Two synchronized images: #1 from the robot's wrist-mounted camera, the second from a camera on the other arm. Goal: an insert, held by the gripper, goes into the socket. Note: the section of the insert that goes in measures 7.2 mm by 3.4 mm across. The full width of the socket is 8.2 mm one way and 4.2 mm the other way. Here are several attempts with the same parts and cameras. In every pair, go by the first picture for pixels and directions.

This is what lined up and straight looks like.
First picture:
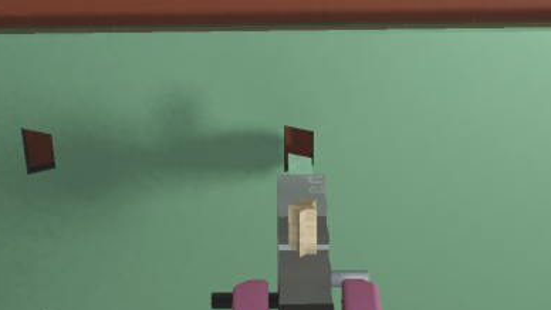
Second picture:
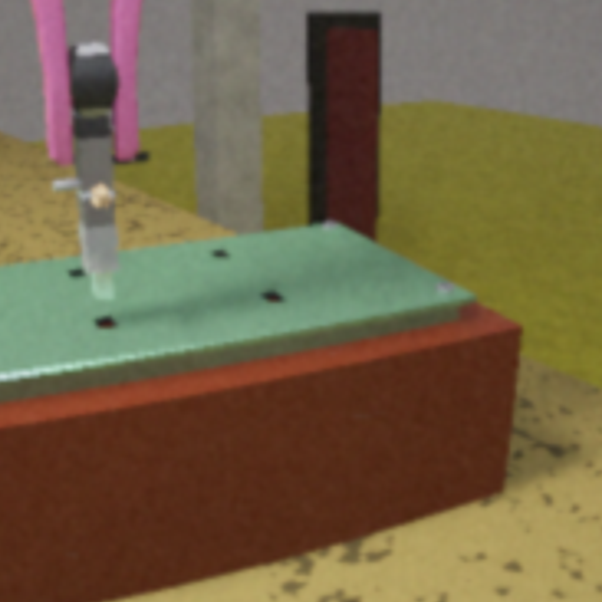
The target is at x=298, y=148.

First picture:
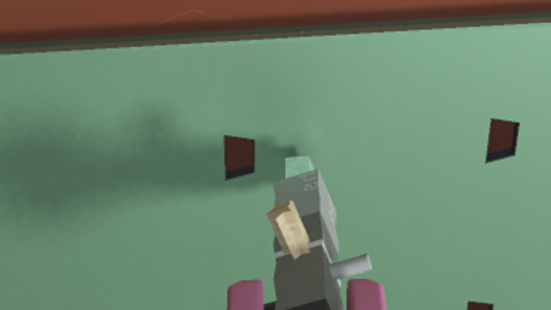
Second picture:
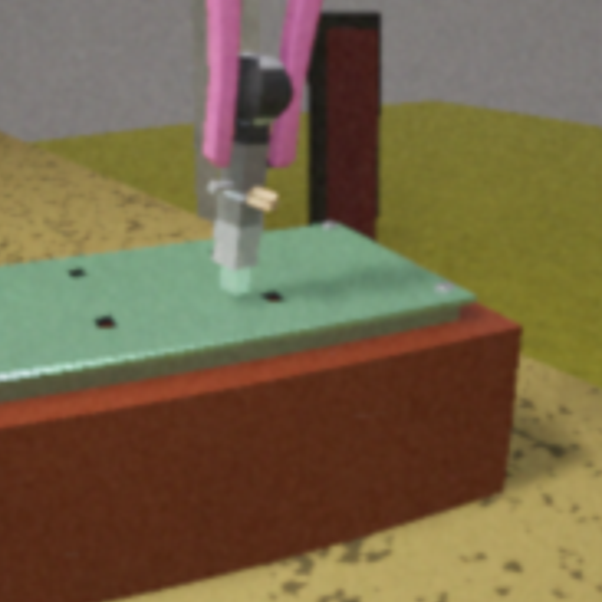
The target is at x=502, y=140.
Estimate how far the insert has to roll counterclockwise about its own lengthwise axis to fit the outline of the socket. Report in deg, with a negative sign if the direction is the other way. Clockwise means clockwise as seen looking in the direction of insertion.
-19
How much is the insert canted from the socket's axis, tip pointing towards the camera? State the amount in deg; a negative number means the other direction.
-5
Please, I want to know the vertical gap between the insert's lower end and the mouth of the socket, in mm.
2.8

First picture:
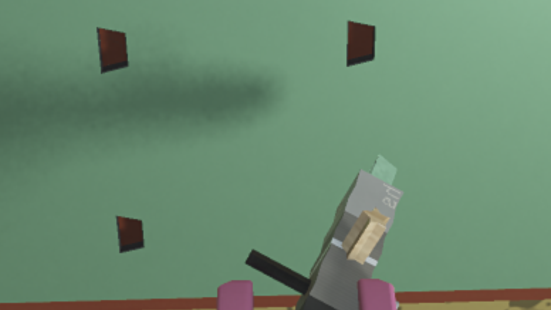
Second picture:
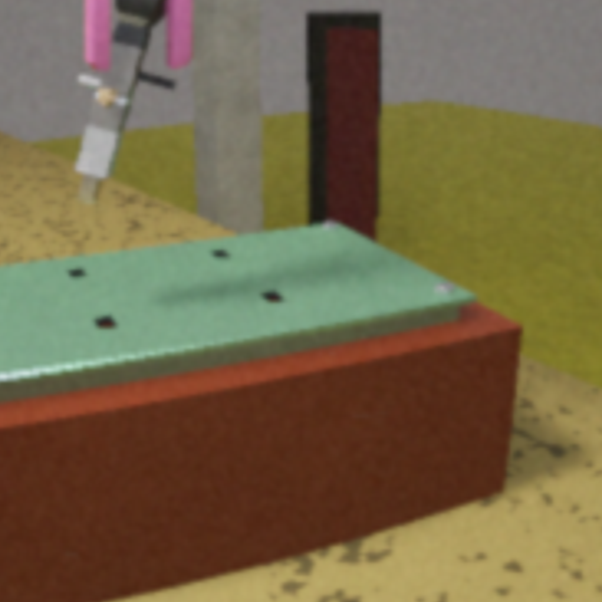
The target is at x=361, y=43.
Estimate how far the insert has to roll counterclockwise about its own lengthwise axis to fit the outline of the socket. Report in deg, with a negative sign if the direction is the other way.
24
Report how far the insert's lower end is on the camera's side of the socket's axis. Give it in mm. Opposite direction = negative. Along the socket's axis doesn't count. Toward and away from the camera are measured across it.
-7.6
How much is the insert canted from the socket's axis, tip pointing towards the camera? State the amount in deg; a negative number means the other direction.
-4
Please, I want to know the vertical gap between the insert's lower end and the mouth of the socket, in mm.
26.2
